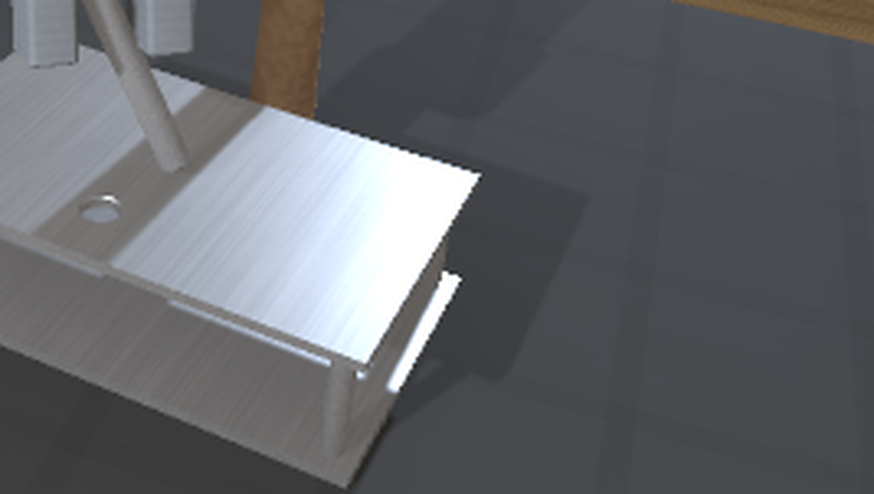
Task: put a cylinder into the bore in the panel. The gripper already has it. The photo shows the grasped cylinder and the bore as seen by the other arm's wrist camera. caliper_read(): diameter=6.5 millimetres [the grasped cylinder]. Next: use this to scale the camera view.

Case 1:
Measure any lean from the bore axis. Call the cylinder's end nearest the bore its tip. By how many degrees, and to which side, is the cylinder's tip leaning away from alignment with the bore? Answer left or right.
24 degrees, right
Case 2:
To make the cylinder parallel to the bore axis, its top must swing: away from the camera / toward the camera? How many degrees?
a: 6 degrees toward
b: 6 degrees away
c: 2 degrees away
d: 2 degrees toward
b
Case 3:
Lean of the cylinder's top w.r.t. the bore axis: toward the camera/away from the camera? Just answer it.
toward
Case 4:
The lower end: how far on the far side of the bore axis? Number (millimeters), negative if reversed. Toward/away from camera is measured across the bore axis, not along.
10.4
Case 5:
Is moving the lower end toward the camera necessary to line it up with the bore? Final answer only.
yes
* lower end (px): (177, 164)
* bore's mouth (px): (101, 208)
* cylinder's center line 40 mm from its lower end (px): (104, 9)
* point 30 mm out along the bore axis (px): (108, 77)
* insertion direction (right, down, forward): [-0.09, 0.91, 0.40]
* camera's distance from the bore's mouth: 30.9 cm
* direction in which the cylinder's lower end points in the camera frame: [0.32, 0.82, 0.47]
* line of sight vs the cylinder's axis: 53 degrees
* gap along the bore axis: 4.3 mm
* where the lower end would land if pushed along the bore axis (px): (175, 182)
